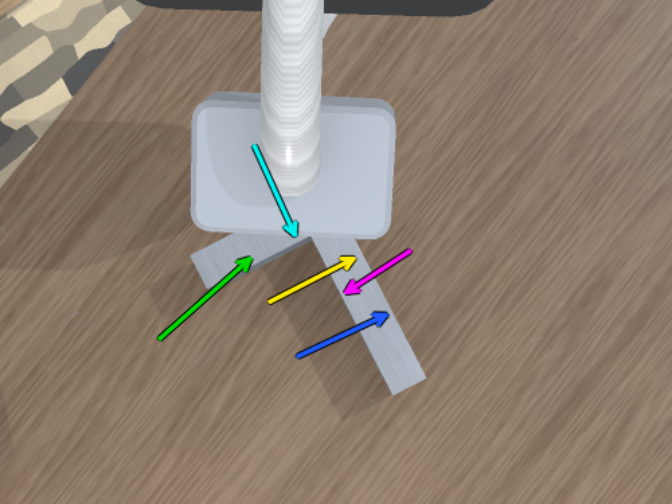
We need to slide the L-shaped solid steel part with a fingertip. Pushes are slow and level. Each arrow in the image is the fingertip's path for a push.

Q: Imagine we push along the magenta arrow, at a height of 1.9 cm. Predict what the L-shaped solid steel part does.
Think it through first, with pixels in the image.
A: The push goes from (409, 251) to (346, 291).
In the image, it goes mostly left.
The center of mass is at (321, 275).
The push's line passes below the center of mass.
Pushing left, below the center of mass, turns it clockwise.
Answer: It slides, and turns clockwise by about 15° (seen from above).
